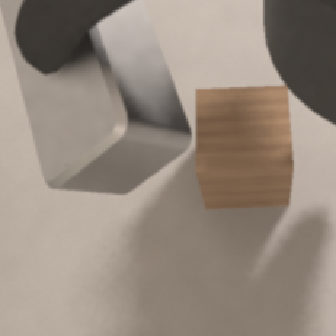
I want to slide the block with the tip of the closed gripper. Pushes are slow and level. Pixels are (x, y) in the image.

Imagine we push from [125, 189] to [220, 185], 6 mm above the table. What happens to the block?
It slides, and turns counterclockwise by about 20° (seen from above).
